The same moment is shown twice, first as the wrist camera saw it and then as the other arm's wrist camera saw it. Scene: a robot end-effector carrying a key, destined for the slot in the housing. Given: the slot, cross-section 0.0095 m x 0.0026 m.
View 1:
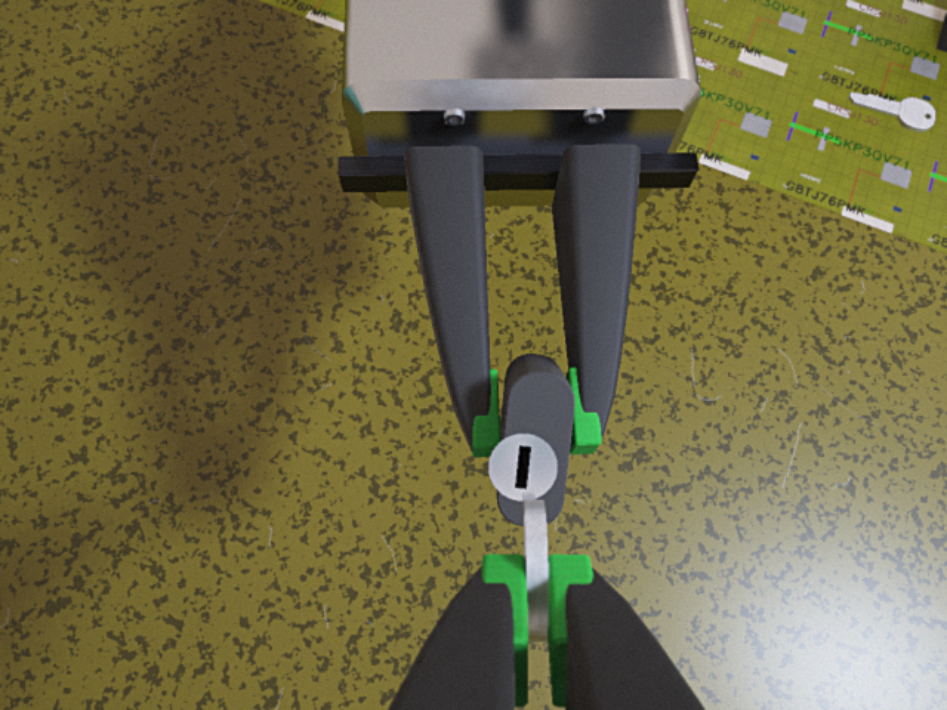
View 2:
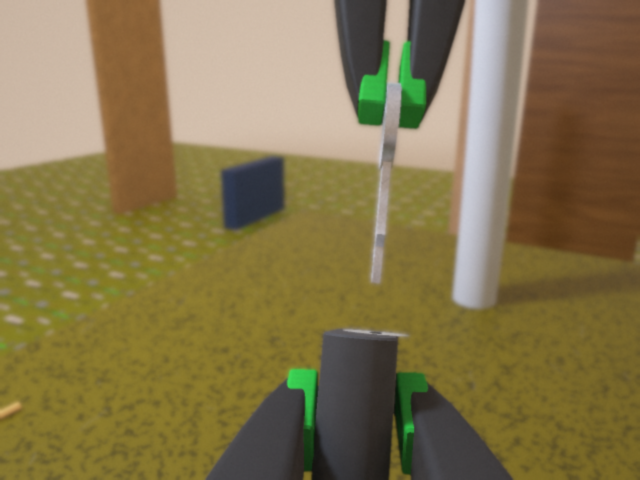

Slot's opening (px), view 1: x=523, y=467
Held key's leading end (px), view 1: x=528, y=499
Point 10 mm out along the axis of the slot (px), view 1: x=524, y=480
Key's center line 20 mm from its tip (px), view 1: x=531, y=531
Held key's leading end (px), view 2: x=375, y=283
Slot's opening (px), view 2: x=375, y=332
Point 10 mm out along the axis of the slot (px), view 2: x=379, y=287
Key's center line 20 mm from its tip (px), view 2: x=383, y=198
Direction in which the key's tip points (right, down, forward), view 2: [-0.10, 0.99, -0.10]
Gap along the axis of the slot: 11 mm
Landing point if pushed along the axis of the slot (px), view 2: x=372, y=331
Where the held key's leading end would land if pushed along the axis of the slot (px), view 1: x=526, y=483
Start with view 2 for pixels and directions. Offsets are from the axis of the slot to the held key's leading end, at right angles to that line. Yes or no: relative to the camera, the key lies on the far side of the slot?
Yes
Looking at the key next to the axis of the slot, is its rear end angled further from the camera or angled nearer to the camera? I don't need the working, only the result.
Nearer
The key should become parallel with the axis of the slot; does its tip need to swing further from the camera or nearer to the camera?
Nearer
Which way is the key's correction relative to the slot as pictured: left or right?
Right
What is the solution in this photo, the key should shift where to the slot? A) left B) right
B
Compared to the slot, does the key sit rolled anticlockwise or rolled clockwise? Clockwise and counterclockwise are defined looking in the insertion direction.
Anticlockwise
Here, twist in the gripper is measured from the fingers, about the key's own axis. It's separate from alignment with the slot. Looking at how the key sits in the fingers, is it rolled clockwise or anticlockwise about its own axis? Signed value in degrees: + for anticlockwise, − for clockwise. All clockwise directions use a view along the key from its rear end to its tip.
0
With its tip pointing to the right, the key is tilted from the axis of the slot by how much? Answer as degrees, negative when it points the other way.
-1
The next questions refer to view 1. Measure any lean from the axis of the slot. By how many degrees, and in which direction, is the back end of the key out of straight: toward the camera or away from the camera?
2°, toward the camera
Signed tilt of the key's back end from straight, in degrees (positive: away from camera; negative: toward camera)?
-2°
